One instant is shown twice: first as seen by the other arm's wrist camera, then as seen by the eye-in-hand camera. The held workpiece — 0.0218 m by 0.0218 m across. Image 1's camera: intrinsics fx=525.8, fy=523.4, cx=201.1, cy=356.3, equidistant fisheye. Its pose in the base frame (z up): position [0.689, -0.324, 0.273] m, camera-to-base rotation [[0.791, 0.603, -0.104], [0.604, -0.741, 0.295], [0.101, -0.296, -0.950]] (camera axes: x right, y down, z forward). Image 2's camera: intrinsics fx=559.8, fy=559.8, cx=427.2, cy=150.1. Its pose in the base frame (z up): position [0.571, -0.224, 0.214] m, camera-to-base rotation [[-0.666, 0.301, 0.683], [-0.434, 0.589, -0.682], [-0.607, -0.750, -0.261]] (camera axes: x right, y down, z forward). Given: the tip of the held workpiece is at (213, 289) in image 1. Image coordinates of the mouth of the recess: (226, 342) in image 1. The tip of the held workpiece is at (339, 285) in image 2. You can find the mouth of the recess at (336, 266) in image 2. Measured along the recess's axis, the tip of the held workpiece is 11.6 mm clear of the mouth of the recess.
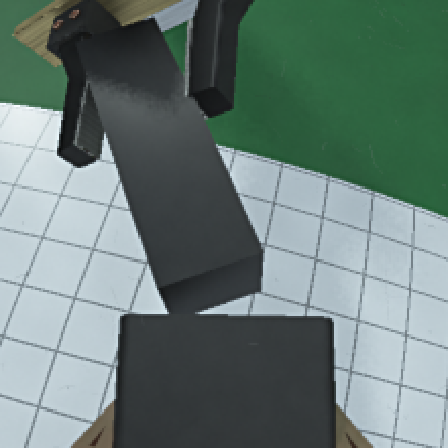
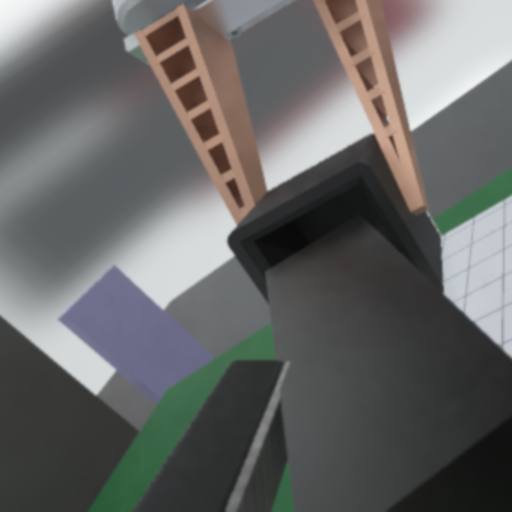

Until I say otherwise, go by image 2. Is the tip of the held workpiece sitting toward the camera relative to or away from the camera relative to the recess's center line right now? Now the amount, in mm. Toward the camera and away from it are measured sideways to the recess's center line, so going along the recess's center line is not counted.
toward, 1.9 mm
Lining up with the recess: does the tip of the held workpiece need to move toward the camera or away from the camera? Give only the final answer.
away
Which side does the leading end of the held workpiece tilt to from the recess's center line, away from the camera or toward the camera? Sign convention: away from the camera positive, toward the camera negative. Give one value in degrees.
+15
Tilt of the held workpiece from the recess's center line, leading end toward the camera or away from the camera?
away
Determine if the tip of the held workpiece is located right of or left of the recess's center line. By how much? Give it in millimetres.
right, 1.9 mm
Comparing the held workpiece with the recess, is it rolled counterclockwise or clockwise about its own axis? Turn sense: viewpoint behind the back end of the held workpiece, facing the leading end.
clockwise
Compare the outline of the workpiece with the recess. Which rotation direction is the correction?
Counterclockwise
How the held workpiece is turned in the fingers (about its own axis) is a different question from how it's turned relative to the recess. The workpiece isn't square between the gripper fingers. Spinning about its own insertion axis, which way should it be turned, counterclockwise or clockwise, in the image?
clockwise
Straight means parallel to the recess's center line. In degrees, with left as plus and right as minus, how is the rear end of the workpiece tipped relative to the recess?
-14°
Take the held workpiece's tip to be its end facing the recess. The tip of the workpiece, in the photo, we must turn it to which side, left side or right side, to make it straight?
right
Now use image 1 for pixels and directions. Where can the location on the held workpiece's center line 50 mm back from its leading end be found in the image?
(147, 118)
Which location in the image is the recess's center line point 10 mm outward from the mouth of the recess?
(226, 296)
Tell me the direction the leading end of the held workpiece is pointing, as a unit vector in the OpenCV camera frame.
[0.32, 0.91, -0.25]
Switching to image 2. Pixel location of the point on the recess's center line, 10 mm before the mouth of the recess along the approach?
(329, 287)
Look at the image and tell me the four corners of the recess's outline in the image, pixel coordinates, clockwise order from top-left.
(250, 244), (357, 186), (421, 288), (317, 341)
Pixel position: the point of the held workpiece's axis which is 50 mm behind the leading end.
(404, 408)
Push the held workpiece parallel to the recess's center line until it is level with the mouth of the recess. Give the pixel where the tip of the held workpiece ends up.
(347, 261)
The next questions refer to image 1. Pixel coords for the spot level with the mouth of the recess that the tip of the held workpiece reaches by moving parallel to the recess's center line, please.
(212, 342)
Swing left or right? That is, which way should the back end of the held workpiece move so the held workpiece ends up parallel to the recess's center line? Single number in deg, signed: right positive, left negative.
+20
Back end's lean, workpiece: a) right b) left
b
